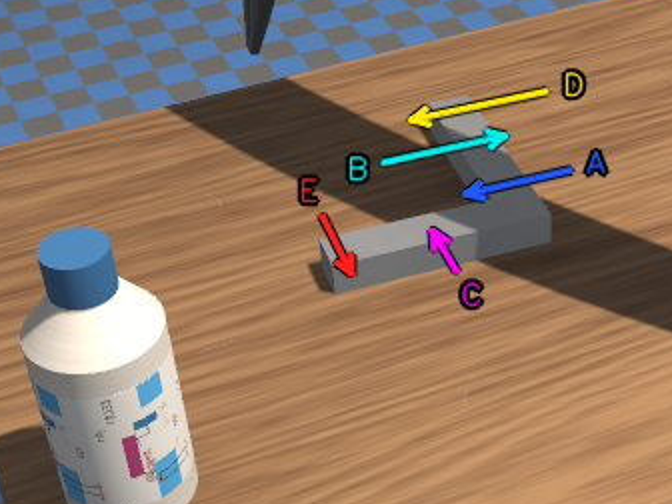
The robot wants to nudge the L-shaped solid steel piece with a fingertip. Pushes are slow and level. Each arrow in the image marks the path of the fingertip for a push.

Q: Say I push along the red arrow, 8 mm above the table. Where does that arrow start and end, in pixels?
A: From [322, 216] to [351, 273]

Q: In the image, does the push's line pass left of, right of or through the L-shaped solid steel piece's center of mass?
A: Left of it

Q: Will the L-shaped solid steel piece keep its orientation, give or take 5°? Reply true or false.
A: false
